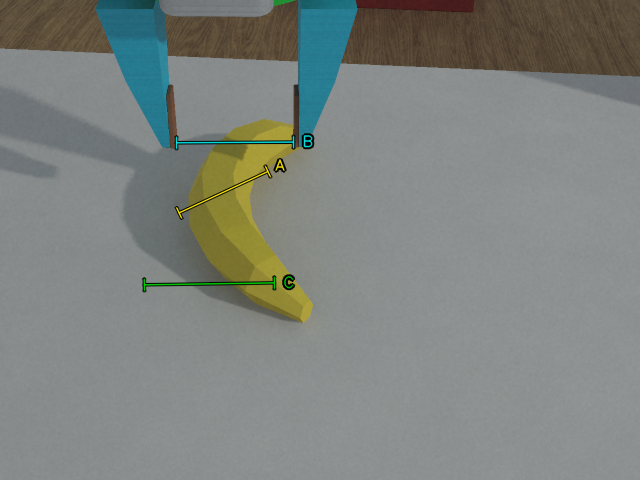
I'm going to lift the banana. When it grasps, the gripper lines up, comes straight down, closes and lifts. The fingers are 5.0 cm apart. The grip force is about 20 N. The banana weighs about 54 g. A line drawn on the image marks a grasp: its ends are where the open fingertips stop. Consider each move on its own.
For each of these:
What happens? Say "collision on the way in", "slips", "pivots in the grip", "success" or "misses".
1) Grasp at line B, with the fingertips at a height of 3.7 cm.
misses
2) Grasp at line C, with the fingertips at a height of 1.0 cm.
collision on the way in
